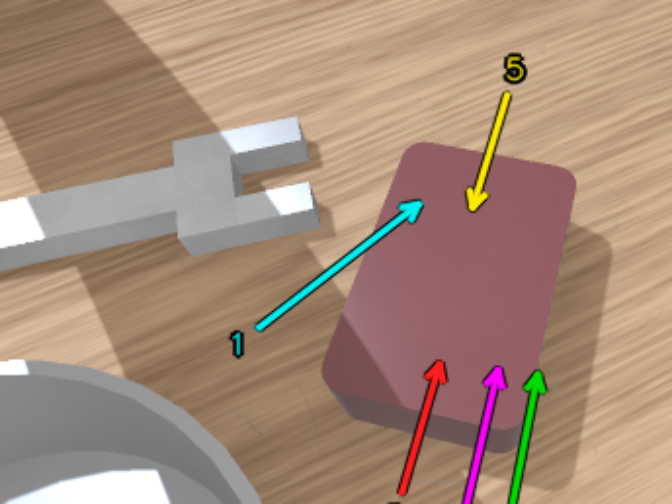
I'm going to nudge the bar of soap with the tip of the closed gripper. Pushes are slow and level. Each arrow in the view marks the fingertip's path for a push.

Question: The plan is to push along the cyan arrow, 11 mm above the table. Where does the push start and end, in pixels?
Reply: From [258, 327] to [418, 204]

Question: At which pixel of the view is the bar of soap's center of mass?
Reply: [460, 289]

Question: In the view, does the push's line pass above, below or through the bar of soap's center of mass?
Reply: Above it

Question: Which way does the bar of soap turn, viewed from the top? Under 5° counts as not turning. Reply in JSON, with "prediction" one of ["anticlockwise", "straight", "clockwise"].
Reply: {"prediction": "clockwise"}
